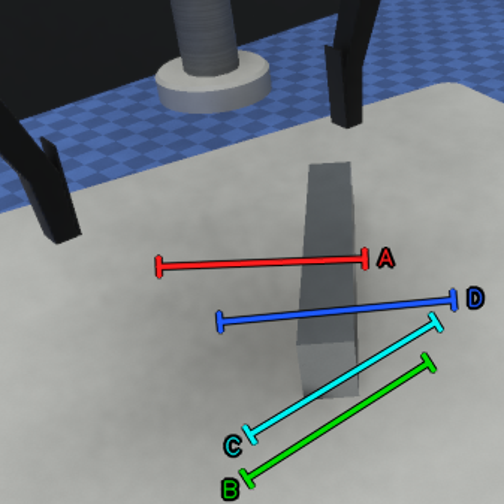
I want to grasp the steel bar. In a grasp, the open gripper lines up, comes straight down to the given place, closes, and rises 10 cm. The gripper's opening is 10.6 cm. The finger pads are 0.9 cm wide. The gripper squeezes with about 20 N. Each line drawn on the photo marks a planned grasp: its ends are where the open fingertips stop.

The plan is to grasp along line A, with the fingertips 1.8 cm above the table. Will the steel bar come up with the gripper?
Yes
